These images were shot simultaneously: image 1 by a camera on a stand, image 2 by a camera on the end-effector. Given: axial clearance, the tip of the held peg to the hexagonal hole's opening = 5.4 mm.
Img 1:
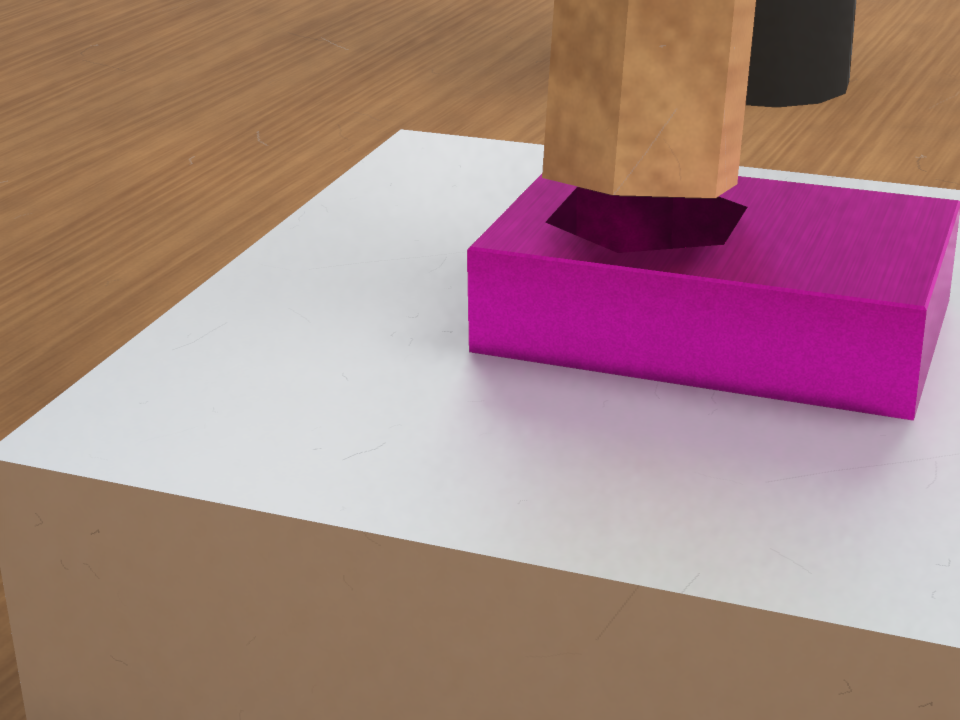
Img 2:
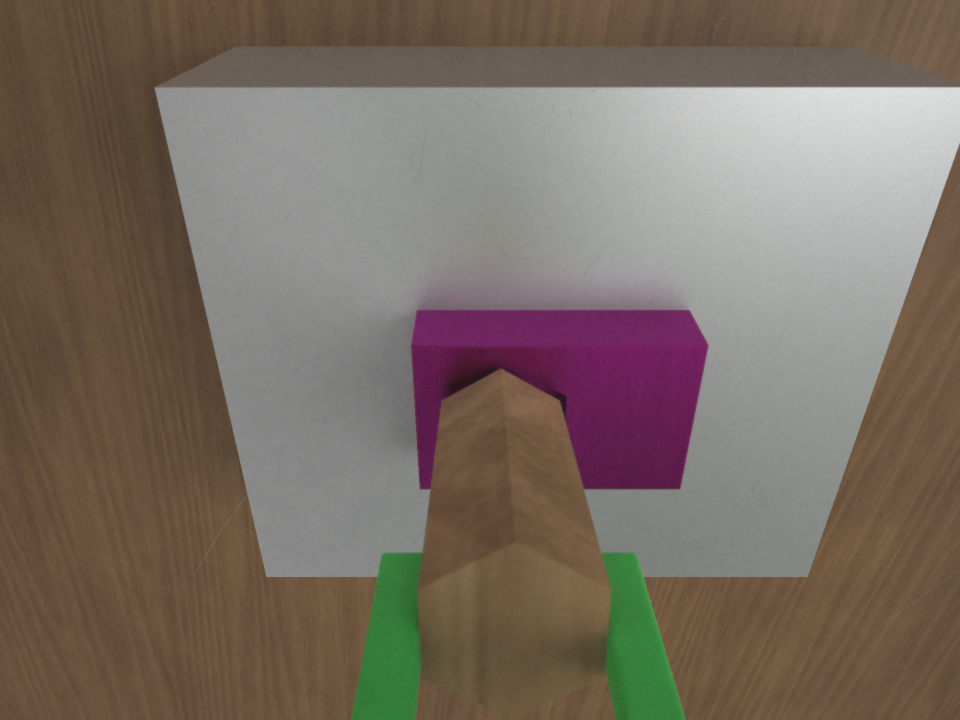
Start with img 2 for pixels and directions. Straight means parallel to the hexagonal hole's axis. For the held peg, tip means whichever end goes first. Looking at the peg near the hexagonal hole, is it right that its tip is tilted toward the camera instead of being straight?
No
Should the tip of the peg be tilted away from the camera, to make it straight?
No
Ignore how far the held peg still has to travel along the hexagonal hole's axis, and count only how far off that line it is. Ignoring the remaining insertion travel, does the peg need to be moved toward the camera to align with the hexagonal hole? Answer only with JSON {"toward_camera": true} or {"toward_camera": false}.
{"toward_camera": false}
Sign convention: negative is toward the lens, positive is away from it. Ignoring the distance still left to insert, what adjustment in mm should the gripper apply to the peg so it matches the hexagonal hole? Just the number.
1.8
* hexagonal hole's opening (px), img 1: (647, 214)
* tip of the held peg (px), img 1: (640, 181)
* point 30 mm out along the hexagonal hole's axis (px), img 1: (652, 47)
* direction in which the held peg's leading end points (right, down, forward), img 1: [-0.06, 0.96, 0.27]
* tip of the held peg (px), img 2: (500, 431)
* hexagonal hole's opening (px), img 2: (506, 424)
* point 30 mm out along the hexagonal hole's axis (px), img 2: (510, 500)
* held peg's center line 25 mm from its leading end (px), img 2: (503, 478)
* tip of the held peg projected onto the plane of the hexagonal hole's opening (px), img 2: (499, 419)
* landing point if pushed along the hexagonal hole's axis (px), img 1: (639, 209)
